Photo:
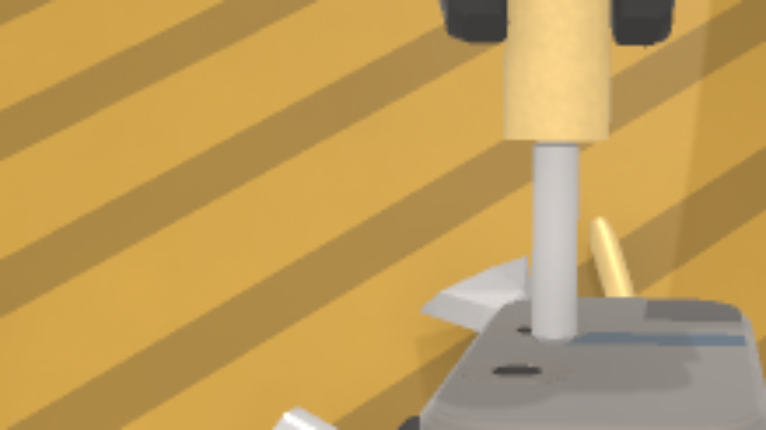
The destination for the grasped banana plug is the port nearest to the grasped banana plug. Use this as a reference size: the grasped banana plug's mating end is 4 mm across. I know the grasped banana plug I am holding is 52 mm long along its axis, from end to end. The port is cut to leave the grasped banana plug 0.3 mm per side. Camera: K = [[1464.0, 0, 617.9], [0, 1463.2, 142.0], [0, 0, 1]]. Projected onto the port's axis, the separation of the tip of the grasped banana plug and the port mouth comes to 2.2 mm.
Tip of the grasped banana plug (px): [553, 341]
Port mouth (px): [516, 371]
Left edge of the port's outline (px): [490, 371]
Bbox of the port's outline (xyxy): [490, 365, 542, 377]
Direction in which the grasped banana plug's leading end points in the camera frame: [-0.01, 1.00, 0.04]
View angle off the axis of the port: 77°
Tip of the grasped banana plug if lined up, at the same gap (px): [516, 346]
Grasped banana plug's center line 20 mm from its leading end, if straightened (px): [555, 116]
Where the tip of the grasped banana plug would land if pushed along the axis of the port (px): [553, 365]
